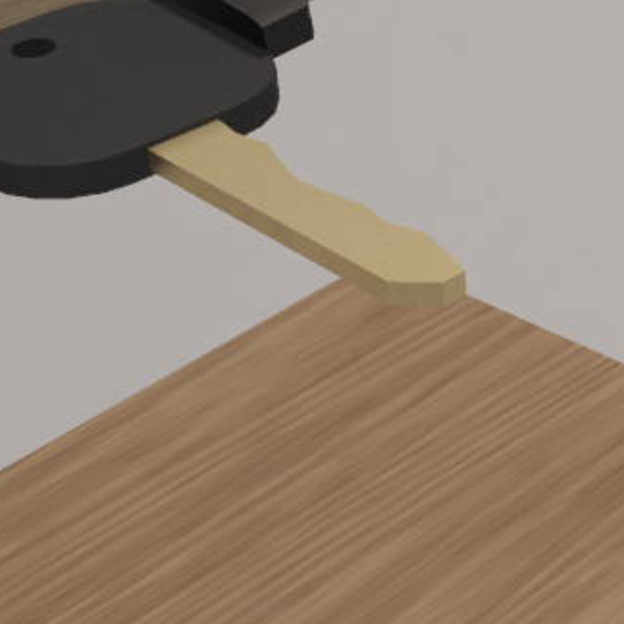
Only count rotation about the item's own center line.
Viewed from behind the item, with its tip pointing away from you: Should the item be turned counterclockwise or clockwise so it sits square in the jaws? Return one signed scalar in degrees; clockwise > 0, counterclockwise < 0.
7

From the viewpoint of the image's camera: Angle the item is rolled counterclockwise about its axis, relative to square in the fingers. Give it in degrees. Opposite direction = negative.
-7

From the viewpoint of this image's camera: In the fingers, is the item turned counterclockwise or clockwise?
Clockwise
